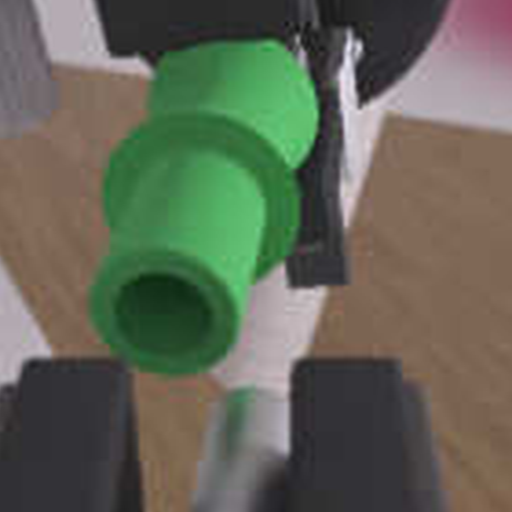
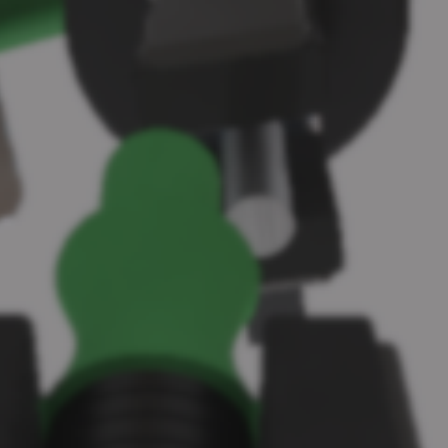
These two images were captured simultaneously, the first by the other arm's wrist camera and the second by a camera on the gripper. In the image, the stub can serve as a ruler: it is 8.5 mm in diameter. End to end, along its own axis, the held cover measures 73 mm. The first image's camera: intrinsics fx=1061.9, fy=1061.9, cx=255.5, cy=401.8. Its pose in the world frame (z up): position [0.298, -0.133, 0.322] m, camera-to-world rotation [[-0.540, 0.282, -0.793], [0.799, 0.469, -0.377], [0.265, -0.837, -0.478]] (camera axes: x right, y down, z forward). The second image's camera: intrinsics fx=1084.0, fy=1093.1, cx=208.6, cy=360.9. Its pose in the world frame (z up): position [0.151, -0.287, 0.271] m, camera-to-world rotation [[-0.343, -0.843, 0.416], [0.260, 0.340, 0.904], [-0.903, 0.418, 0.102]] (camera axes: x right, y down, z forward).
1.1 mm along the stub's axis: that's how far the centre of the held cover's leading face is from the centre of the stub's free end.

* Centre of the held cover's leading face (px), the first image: x=163, y=316
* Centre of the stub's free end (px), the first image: x=255, y=422
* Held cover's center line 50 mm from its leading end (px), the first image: x=235, y=101
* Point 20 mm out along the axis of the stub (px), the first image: x=275, y=306
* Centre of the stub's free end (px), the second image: x=258, y=227
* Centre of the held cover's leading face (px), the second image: x=161, y=182
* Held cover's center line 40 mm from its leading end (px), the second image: x=152, y=405
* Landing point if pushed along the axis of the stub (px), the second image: x=161, y=178
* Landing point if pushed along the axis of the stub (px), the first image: x=161, y=323
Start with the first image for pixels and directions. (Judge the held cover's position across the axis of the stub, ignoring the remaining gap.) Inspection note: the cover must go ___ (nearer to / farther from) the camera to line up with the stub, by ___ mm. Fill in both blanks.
Farther from, 8.6 mm
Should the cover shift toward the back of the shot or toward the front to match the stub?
Toward the back
